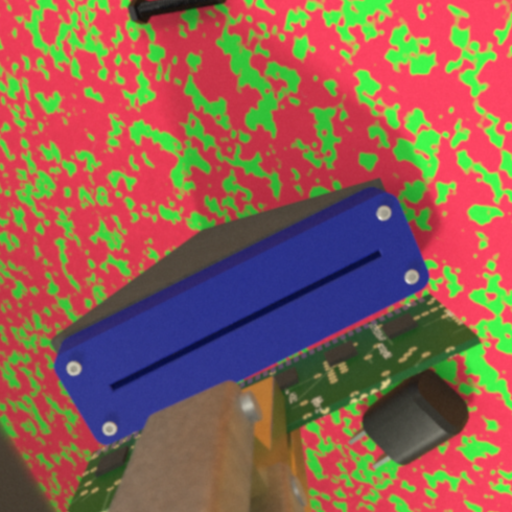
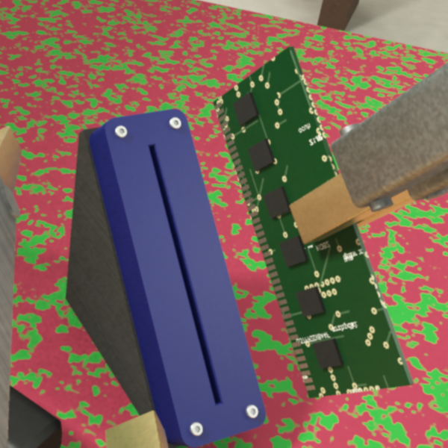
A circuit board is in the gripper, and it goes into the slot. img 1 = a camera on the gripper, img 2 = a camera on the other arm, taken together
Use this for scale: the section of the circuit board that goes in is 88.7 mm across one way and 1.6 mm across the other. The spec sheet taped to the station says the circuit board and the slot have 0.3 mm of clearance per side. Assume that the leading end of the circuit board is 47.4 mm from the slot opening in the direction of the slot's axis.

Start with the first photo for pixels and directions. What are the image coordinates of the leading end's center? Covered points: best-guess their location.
(260, 376)
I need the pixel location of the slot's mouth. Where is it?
(246, 320)
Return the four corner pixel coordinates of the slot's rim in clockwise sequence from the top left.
(115, 382), (374, 252), (377, 258), (118, 388)
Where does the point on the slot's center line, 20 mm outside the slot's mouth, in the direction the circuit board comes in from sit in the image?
(254, 341)
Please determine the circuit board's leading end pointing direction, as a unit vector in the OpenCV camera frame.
[-0.03, -0.20, 0.98]
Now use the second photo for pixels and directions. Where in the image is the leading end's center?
(260, 243)
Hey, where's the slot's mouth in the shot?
(184, 270)
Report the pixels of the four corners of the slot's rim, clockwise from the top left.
(150, 150), (156, 149), (220, 397), (215, 399)
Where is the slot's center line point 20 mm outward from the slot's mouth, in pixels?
(213, 262)
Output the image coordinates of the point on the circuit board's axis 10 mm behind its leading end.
(281, 234)
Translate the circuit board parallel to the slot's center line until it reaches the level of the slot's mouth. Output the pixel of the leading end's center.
(185, 265)
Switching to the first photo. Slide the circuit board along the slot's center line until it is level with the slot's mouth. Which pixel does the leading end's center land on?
(239, 320)
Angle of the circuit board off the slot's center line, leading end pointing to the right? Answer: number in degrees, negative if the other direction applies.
4.7
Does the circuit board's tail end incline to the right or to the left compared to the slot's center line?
left
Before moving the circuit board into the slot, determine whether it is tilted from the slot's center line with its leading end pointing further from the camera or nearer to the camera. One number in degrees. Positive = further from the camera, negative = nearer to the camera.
3.9
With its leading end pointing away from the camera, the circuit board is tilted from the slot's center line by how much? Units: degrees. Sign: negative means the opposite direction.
3.9
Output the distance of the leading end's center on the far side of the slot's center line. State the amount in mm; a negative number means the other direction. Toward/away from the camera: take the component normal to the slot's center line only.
-1
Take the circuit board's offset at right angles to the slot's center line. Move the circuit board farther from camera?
Yes
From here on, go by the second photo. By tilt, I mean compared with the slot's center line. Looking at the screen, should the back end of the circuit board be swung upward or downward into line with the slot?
downward
